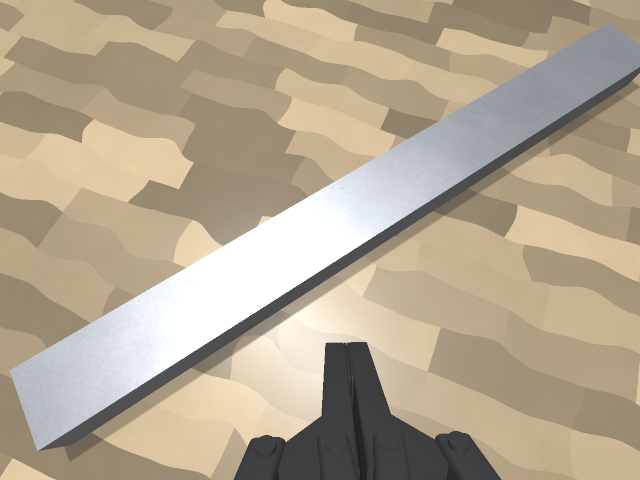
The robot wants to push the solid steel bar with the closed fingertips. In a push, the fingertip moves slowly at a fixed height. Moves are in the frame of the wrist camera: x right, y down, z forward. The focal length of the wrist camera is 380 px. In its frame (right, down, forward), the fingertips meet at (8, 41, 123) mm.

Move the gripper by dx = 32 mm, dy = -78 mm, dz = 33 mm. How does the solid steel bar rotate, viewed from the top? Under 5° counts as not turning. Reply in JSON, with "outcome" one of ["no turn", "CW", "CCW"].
{"outcome": "no turn"}

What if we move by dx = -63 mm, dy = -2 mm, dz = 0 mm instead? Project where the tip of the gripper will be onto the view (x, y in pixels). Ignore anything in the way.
(151, 361)
